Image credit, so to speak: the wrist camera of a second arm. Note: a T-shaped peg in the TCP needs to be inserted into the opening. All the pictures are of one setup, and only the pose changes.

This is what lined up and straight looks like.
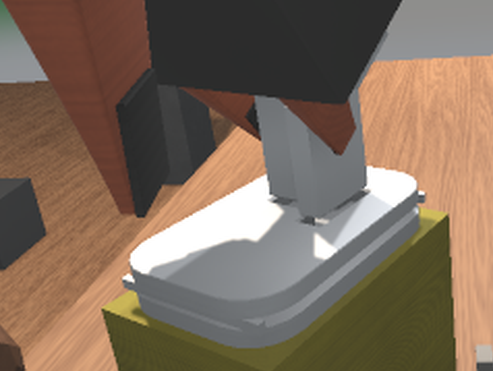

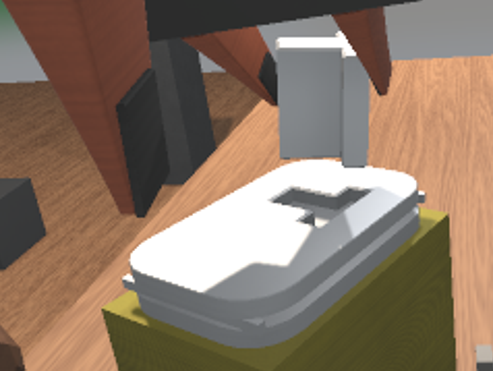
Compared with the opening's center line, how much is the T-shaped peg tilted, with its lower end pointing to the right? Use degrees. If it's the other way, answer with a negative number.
-6

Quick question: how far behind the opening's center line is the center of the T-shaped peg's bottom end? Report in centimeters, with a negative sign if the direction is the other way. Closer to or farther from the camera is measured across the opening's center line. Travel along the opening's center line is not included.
+0.2
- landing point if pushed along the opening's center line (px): (326, 195)

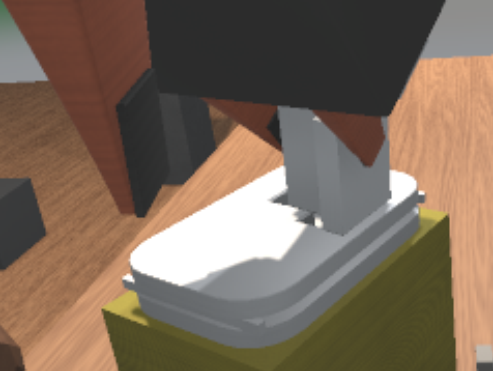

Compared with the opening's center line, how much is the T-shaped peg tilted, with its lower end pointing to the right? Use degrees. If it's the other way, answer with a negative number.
-2

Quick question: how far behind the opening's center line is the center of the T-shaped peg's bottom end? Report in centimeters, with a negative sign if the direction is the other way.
-1.4
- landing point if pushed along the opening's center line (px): (333, 211)

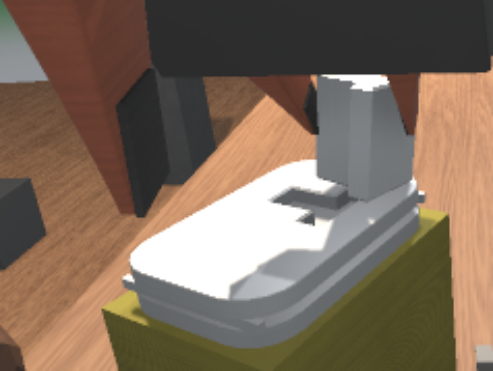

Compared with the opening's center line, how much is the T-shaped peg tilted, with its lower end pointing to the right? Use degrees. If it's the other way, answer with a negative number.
-8

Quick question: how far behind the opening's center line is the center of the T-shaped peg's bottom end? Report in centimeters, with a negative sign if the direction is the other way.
+0.4
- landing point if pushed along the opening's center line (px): (358, 190)
